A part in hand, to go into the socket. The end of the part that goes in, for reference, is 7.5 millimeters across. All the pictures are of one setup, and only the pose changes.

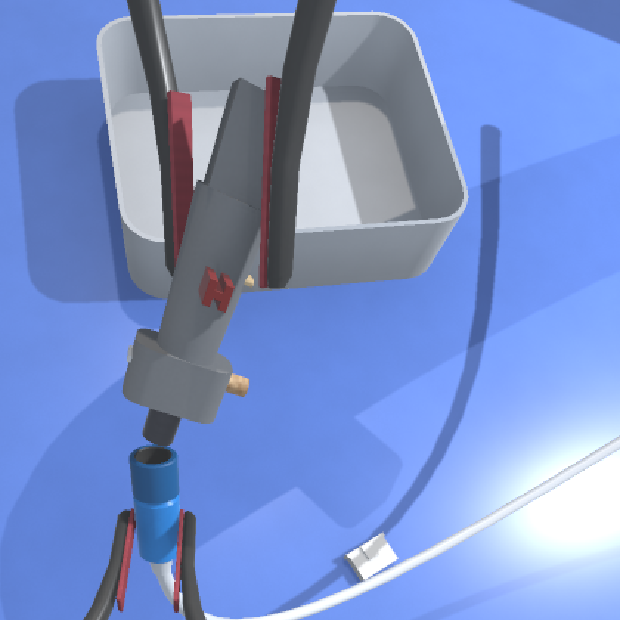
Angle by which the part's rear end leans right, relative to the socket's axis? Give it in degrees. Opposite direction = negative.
19
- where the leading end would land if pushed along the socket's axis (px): (158, 460)

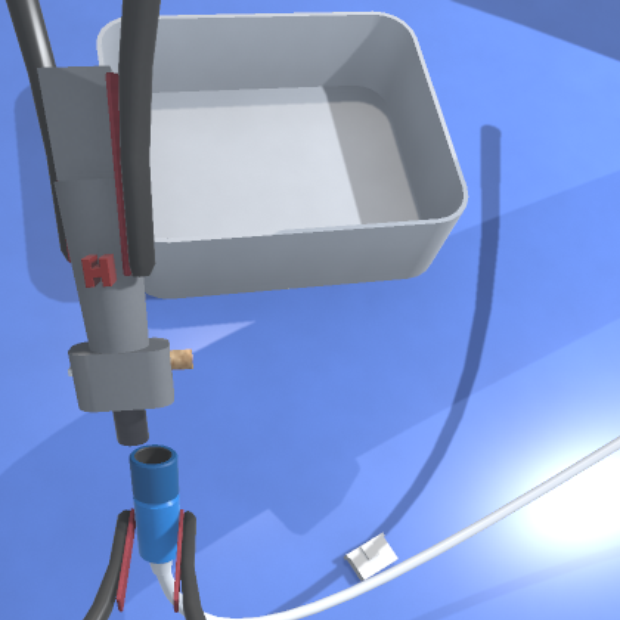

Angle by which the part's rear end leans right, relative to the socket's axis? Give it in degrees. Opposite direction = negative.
-3

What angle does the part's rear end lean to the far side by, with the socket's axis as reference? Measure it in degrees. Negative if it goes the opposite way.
5
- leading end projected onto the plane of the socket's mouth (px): (135, 458)

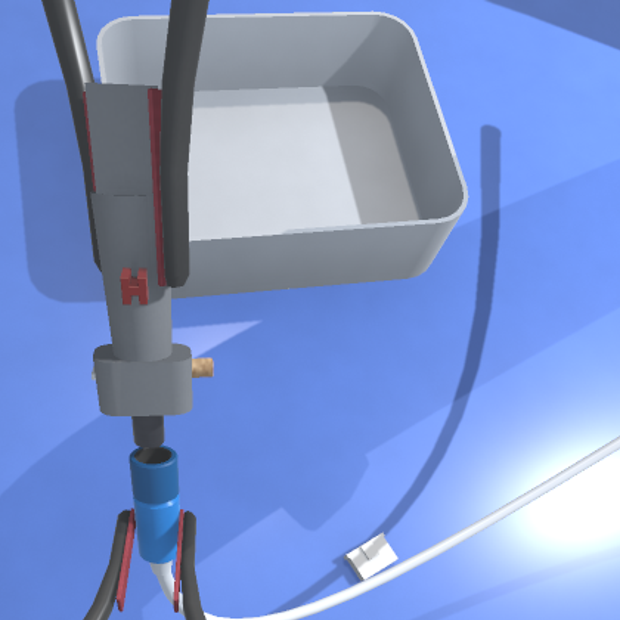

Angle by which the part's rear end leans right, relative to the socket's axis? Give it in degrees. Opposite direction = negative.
0

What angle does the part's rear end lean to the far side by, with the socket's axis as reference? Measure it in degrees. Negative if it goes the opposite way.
0
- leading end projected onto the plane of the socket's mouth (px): (150, 452)

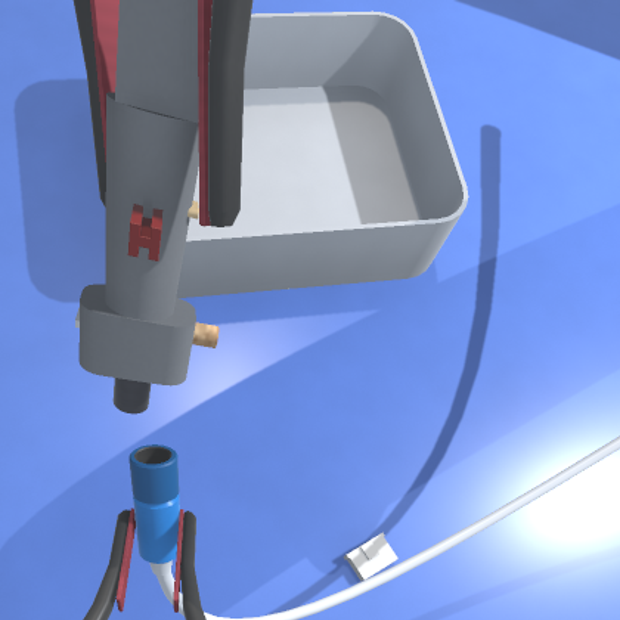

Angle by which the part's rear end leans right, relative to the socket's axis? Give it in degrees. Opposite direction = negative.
9

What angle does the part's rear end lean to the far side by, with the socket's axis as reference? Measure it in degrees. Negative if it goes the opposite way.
-10
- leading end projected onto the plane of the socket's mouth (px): (137, 469)

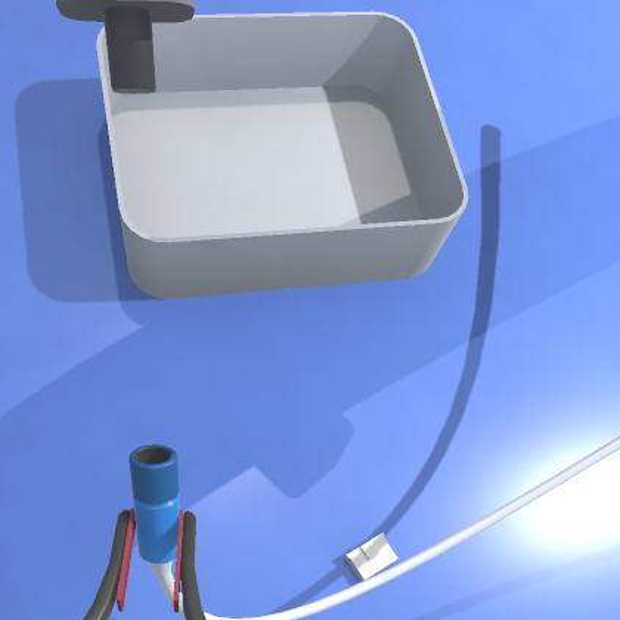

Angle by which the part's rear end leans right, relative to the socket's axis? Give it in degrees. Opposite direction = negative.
-2

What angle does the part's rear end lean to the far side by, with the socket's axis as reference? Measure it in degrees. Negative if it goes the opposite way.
2
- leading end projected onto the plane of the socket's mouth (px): (157, 452)

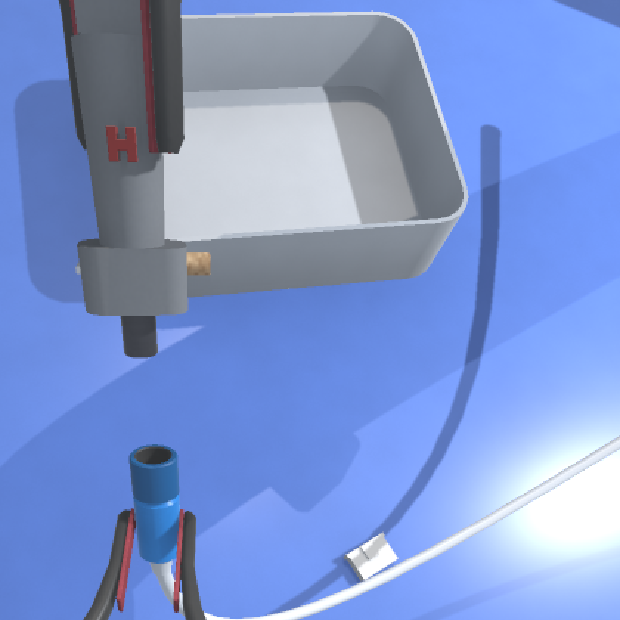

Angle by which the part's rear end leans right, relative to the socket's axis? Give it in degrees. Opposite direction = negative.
0

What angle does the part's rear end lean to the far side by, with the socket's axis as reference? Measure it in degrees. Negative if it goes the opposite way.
0
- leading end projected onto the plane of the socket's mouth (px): (148, 448)

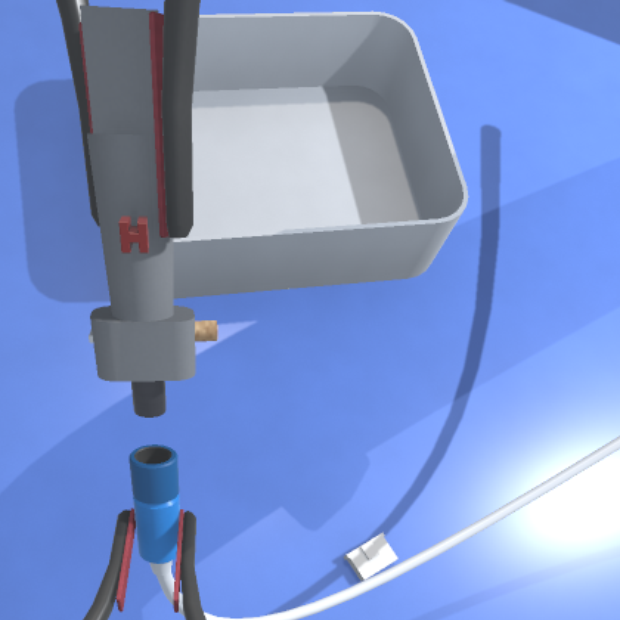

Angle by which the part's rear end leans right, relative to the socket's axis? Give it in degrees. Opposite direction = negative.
0

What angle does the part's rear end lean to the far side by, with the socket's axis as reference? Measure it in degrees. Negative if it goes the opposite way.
0
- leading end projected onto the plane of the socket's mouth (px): (153, 455)

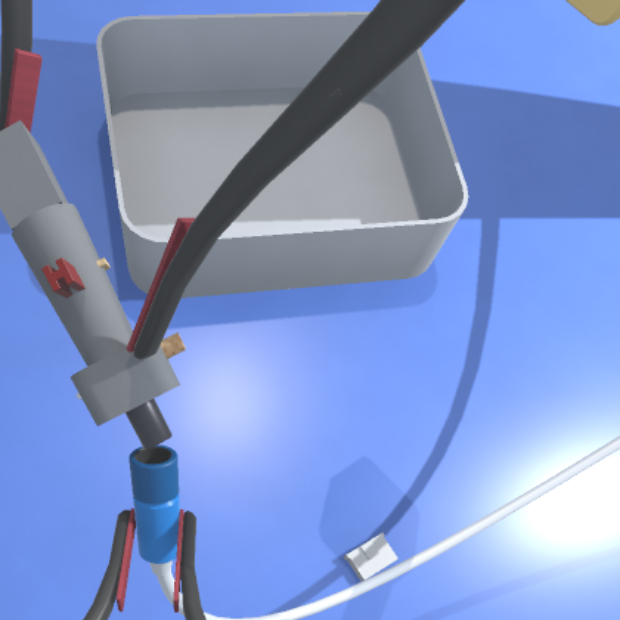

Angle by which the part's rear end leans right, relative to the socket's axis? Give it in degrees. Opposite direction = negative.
-24

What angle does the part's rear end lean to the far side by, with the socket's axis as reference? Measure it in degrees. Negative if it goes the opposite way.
22
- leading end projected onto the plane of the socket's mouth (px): (159, 458)
